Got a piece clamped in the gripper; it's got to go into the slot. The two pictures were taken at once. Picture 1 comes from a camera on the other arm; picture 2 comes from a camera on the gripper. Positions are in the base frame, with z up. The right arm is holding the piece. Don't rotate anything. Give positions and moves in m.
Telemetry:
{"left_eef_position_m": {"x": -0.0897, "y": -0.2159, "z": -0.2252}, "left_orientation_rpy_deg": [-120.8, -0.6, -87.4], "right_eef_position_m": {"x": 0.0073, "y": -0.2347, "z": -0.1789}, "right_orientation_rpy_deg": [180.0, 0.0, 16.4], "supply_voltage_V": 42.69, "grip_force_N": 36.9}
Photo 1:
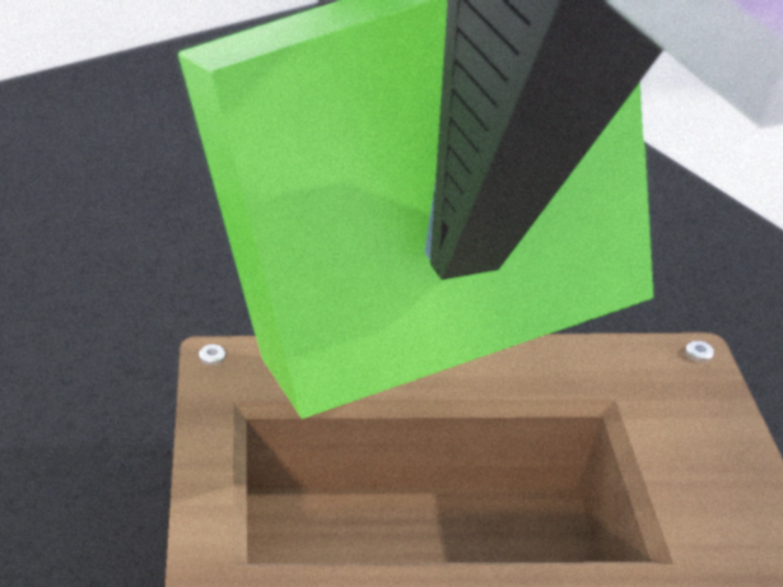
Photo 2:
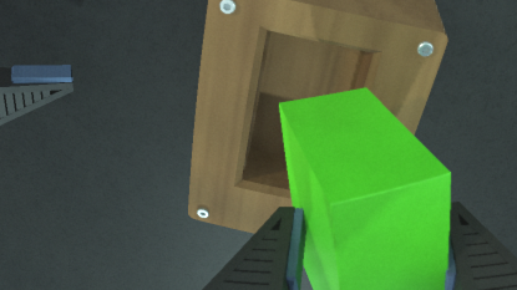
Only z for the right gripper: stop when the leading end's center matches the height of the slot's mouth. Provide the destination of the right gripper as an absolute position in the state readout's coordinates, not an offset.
{"x": 0.0073, "y": -0.2347, "z": -0.1986}

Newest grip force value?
36.9 N

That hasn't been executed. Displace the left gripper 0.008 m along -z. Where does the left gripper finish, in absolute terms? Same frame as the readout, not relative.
{"x": -0.0897, "y": -0.2159, "z": -0.2332}
